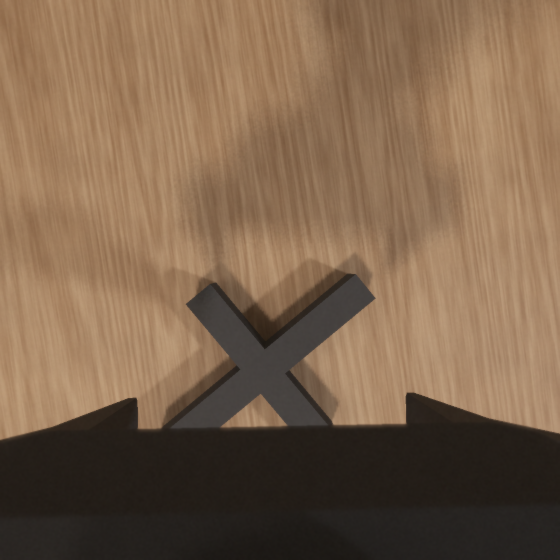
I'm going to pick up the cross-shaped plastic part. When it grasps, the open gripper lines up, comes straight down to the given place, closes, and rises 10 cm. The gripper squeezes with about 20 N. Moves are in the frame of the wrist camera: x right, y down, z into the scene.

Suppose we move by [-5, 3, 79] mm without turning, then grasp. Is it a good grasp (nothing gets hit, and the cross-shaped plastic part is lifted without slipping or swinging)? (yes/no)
no

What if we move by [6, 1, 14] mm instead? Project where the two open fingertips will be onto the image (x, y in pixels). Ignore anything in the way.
[166, 409] and [410, 404]

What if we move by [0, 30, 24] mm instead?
[158, 473] and [388, 467]
